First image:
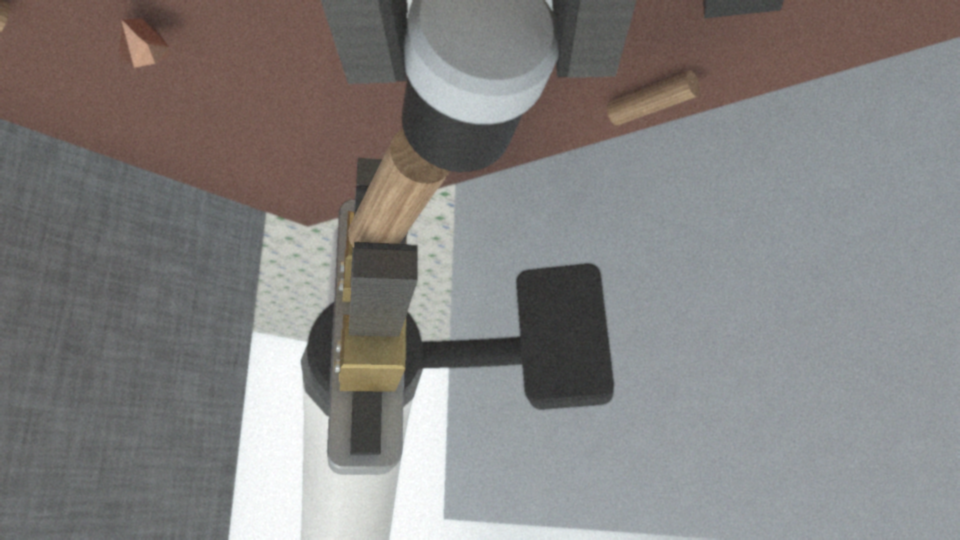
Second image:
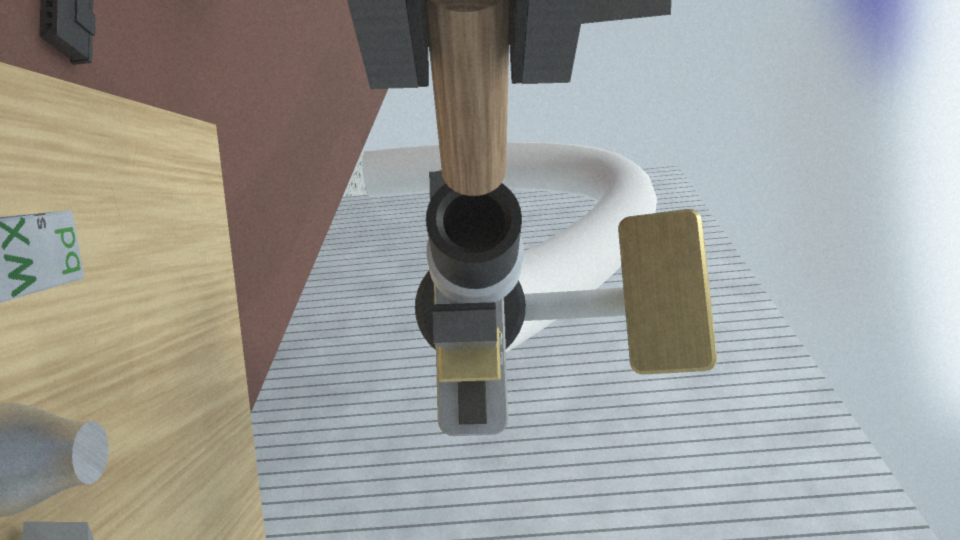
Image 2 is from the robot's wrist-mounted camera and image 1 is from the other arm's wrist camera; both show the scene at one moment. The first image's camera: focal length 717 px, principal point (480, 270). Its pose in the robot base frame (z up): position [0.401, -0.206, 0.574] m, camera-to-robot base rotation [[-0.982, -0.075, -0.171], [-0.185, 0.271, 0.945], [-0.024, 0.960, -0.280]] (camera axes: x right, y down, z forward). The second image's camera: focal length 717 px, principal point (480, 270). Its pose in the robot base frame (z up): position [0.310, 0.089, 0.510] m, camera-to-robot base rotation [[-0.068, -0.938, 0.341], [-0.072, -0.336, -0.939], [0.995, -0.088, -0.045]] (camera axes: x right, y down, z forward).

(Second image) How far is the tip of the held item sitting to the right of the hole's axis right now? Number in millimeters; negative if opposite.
0
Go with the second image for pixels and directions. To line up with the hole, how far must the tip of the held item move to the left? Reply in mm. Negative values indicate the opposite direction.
0
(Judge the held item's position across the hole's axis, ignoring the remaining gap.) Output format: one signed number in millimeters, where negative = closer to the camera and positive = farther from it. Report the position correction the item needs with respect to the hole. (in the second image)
-6
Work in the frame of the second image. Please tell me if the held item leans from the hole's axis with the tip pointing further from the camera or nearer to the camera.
nearer
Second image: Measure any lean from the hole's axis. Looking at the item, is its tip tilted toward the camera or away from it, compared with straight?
toward
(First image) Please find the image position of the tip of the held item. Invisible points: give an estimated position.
(422, 153)
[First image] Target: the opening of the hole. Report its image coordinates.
(457, 121)
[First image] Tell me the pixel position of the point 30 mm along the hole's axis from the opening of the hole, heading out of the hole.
(438, 184)
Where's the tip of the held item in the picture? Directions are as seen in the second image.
(473, 169)
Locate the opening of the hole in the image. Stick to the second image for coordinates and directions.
(473, 217)
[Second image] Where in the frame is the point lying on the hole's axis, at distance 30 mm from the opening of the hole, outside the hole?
(471, 158)
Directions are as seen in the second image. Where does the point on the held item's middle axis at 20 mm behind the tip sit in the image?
(471, 109)
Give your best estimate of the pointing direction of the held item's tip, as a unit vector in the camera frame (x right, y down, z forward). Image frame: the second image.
[0.02, 0.49, 0.87]
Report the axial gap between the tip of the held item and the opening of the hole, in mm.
14
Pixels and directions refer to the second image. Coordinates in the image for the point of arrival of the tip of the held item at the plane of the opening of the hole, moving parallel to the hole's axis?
(474, 196)
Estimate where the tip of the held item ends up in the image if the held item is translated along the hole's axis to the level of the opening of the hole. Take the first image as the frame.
(429, 121)
